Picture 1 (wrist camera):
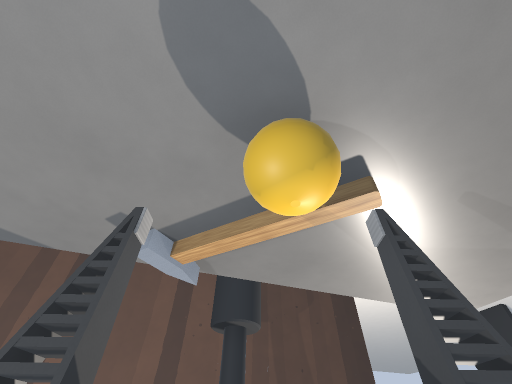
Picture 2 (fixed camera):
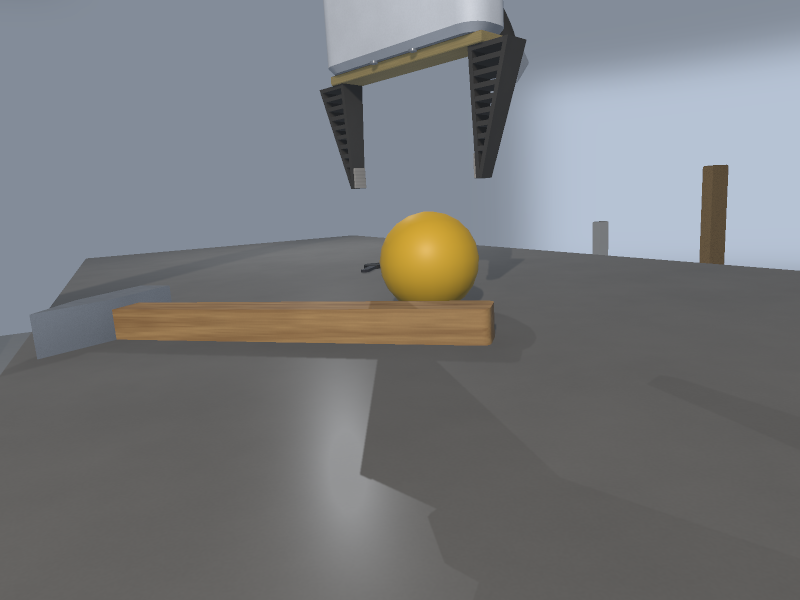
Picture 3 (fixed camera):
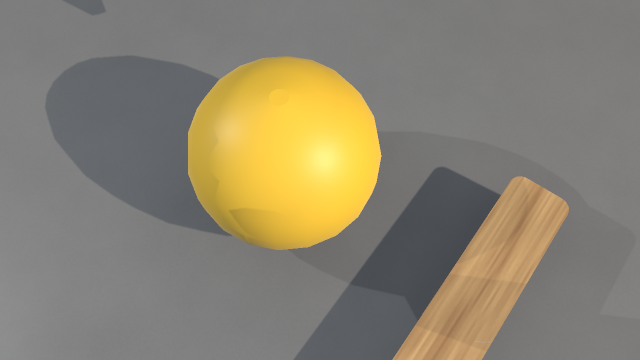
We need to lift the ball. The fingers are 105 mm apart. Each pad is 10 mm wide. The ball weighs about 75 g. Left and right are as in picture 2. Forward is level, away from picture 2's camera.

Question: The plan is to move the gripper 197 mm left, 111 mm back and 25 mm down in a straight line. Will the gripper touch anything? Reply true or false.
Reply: false
